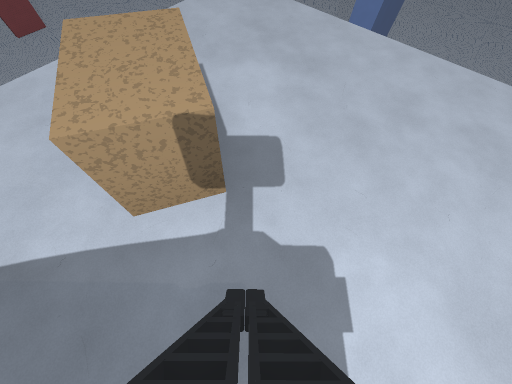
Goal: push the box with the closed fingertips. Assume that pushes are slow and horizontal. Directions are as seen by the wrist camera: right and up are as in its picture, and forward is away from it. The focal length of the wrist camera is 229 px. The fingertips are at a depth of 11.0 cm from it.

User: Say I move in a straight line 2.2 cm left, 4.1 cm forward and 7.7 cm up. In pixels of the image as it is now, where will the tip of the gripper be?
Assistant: [214, 151]

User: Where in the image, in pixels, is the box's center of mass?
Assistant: [155, 117]

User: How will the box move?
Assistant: It slides, and turns counterclockwise by about 20° (seen from above).
